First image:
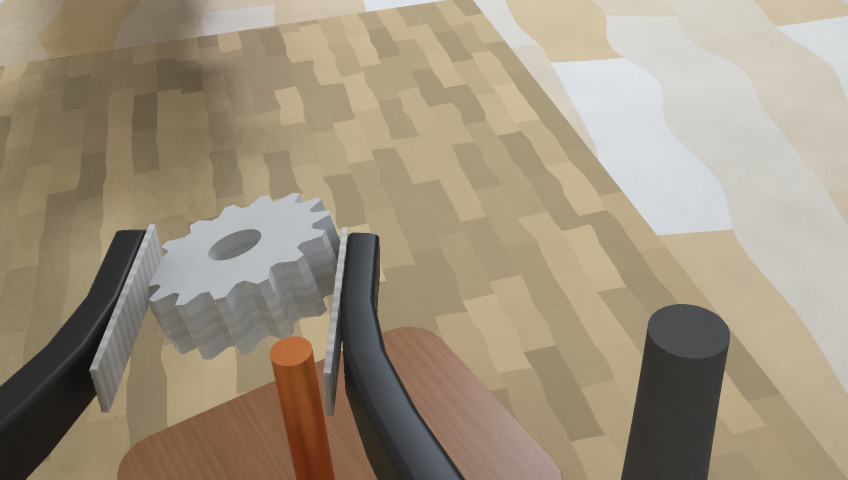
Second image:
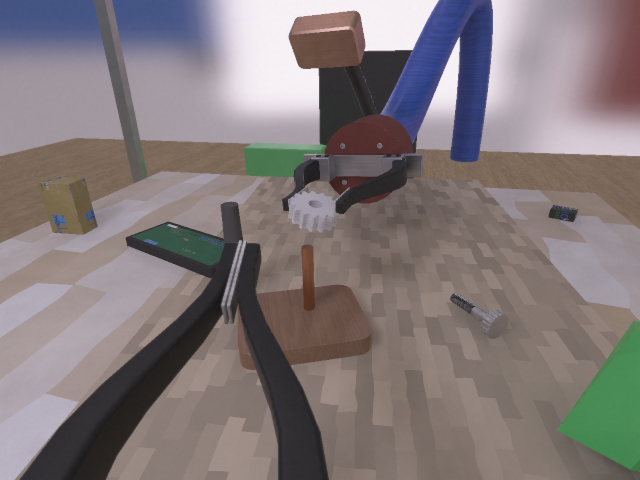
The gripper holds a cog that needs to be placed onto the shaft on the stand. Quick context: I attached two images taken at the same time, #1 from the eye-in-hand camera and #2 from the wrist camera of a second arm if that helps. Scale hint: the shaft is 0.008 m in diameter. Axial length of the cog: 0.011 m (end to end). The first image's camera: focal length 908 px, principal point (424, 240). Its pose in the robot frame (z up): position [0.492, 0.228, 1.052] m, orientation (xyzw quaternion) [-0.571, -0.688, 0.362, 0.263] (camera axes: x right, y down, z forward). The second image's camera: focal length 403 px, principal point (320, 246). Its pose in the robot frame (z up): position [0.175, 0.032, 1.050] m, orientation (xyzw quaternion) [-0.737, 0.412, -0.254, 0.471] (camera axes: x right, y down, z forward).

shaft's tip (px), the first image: (291, 351)
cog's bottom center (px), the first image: (258, 296)
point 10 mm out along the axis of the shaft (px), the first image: (283, 311)
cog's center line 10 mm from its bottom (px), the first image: (236, 247)
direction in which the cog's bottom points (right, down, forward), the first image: [0.29, 0.83, 0.47]
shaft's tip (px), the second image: (307, 247)
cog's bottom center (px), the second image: (313, 217)
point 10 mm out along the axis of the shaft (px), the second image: (306, 233)
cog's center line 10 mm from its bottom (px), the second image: (315, 204)
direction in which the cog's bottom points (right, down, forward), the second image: [-0.17, 0.79, 0.59]
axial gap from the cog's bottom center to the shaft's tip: 19.0 mm
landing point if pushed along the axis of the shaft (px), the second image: (313, 243)
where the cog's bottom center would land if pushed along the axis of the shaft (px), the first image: (275, 375)
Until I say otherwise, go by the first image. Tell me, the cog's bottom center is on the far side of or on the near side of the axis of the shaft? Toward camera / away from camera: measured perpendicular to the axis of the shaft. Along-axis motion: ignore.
near side
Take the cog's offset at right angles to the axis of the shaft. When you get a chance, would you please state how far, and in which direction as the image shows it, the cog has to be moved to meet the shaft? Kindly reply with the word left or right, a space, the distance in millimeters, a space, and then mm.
right 3.7 mm
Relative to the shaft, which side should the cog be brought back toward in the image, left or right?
Right
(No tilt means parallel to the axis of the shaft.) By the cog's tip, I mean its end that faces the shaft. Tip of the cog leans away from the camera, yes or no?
No
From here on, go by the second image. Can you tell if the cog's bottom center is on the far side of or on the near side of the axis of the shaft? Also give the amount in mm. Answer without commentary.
far side, 5.0 mm
